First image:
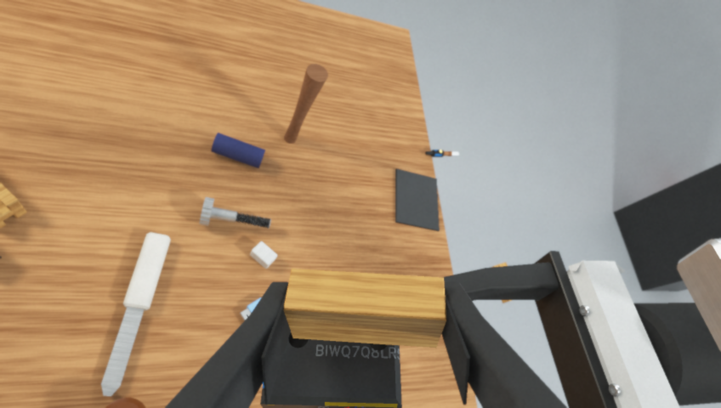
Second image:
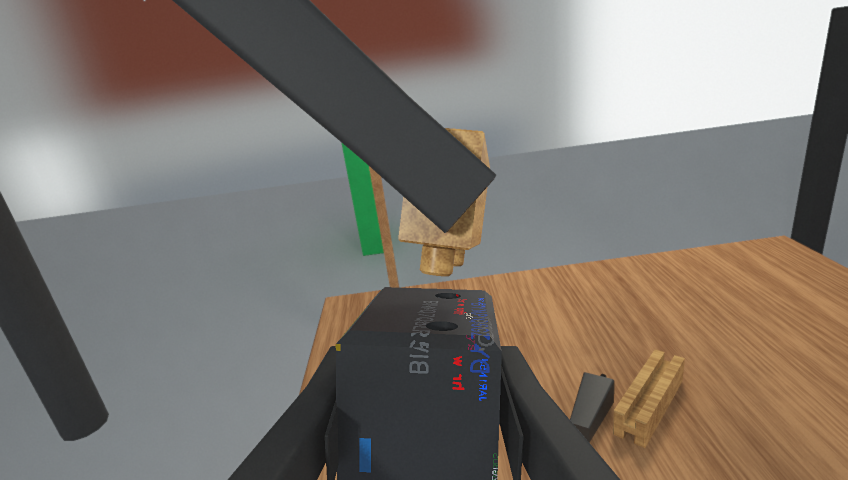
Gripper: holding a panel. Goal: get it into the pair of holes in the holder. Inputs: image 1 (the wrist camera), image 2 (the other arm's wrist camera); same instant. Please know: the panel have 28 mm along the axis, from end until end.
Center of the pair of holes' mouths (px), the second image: (445,309)
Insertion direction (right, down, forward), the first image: [-0.09, 0.55, 0.83]
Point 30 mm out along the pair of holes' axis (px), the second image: (447,191)
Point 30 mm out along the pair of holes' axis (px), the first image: (342,312)
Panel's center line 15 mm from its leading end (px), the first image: (365,312)
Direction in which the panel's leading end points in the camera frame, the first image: [0.01, 0.63, 0.78]
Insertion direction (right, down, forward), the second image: [-0.01, 0.99, 0.12]
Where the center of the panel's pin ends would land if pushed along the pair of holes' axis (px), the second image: (443,318)
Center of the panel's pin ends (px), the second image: (443,269)
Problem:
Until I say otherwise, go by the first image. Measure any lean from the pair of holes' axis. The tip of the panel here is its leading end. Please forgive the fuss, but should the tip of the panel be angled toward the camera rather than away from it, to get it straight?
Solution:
No
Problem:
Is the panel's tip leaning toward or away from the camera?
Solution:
It's leaning toward the camera.
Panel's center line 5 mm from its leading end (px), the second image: (446,248)
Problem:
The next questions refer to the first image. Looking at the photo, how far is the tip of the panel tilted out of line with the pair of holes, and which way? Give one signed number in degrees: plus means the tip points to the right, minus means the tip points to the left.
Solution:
6.6°
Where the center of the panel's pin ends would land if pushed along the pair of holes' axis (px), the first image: (362,340)
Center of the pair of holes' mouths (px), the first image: (338,339)
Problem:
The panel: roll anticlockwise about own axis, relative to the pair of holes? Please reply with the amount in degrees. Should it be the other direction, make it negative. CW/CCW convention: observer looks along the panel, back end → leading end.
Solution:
-3.9
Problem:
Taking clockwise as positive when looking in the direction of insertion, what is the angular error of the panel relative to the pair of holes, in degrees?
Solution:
3.9°
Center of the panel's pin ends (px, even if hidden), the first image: (365,330)
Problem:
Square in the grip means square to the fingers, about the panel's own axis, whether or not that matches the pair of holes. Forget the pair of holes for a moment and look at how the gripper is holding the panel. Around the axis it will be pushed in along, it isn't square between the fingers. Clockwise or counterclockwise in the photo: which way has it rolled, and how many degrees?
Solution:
clockwise, 3.9 degrees
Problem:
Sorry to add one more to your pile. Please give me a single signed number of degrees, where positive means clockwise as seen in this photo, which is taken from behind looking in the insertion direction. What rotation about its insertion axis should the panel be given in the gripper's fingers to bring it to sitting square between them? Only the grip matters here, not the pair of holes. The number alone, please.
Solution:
-3.9
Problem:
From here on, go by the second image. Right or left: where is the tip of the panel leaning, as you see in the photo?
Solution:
left
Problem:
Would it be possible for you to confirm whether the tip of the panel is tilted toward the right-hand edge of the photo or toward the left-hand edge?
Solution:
It is tilted toward the left-hand edge.
